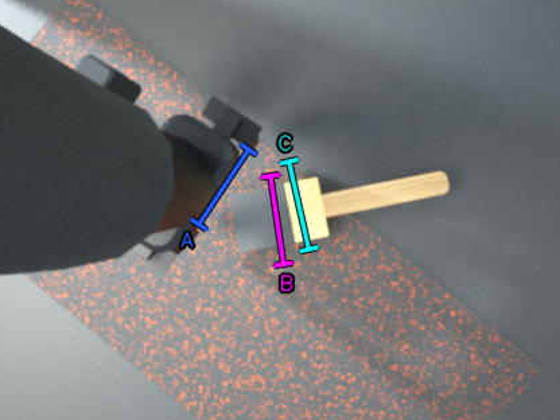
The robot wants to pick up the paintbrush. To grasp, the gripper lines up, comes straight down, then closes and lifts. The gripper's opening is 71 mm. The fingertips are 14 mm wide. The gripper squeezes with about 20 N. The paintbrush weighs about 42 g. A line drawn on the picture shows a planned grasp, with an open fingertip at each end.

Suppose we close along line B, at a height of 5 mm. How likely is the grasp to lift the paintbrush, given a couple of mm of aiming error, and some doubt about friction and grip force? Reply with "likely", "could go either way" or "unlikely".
likely
